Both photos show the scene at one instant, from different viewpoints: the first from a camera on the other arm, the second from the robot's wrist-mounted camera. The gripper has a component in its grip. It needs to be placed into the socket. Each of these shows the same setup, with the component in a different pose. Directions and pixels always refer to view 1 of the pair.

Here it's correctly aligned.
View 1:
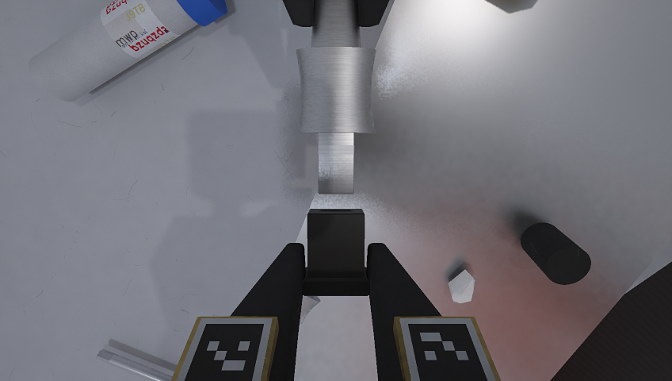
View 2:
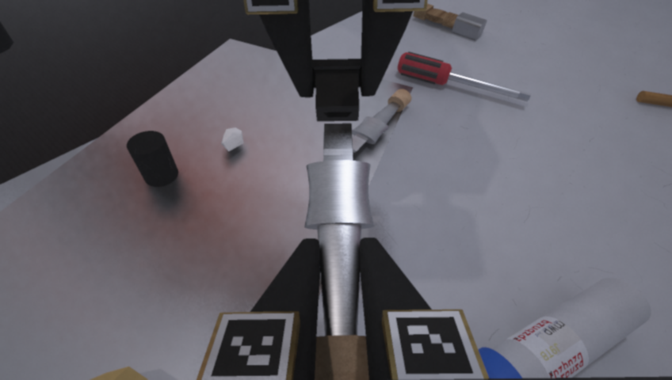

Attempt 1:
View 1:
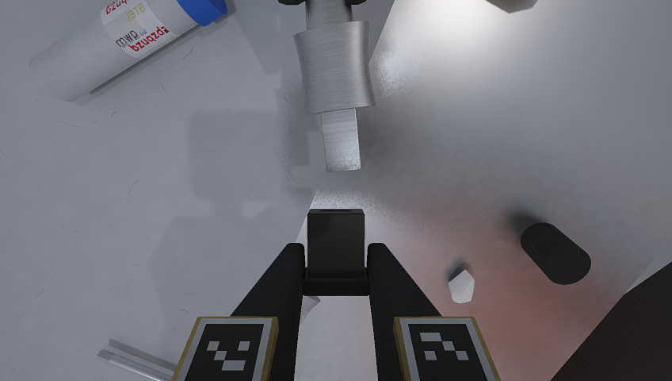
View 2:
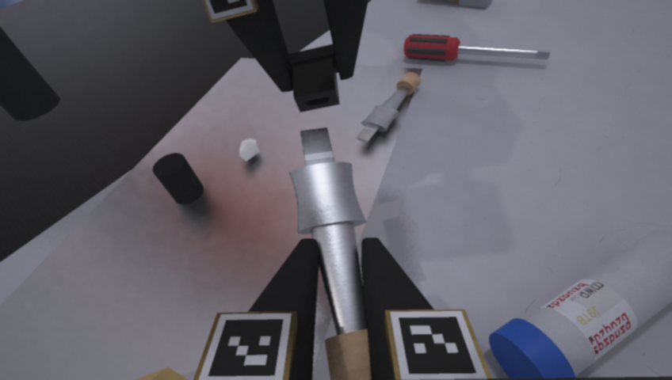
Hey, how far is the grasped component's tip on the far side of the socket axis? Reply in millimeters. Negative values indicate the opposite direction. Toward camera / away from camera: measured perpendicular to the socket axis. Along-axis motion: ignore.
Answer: 2.6
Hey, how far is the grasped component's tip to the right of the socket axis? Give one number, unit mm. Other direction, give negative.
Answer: 2.6
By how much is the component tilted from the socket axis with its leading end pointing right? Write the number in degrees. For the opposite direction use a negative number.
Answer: 6
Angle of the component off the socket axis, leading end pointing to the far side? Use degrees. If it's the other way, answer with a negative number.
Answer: 1
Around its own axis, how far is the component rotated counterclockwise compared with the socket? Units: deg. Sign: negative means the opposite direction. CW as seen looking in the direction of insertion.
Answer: -13
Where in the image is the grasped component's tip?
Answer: [344, 170]
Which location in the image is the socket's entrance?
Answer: [335, 210]

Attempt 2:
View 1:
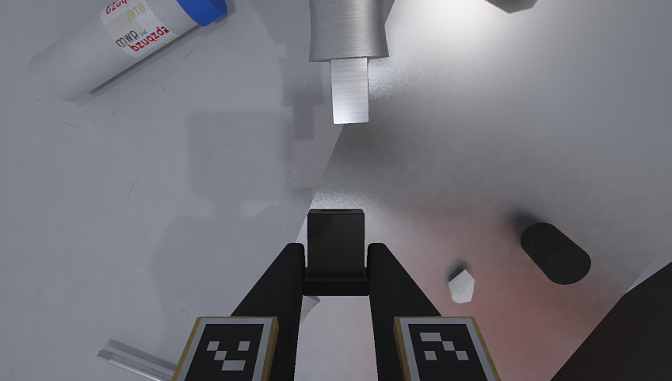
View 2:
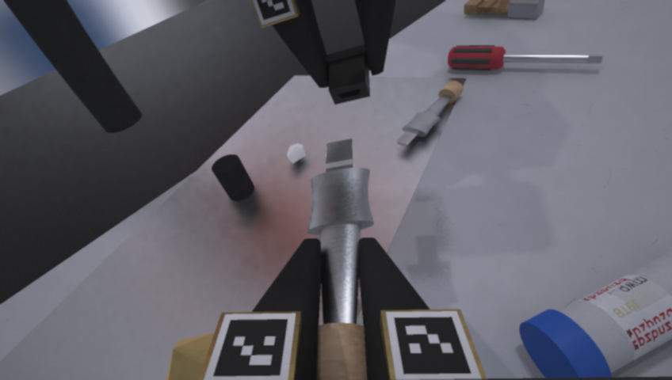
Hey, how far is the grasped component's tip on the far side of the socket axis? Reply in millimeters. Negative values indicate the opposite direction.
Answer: 1.4
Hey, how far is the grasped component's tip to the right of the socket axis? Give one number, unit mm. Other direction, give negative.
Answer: 4.4
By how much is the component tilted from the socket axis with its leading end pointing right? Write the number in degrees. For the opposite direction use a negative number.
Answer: 3
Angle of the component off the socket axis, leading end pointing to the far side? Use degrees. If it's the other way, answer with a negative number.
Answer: 7
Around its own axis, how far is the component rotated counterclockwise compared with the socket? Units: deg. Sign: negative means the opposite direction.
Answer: -3
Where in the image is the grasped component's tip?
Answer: [351, 122]
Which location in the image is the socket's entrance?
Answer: [335, 210]

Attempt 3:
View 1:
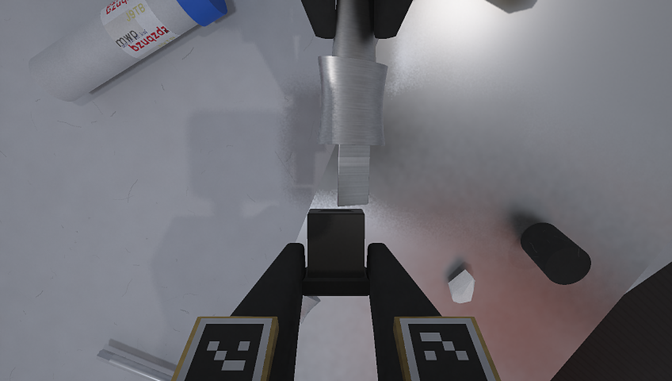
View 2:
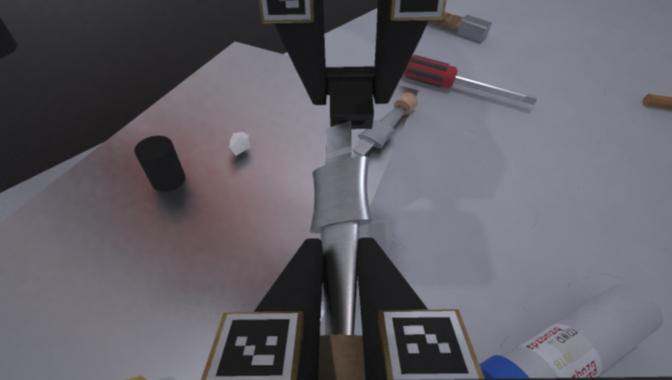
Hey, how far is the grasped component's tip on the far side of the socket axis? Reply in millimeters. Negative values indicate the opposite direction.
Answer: -0.2
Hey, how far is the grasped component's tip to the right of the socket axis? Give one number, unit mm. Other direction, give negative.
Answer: 4.5
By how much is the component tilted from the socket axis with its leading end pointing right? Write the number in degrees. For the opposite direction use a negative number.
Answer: -1
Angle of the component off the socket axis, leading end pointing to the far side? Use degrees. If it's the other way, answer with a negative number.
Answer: 1
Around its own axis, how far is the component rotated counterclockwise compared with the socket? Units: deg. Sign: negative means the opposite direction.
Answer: 28
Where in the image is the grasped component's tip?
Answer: [351, 204]
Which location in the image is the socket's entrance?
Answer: [335, 210]
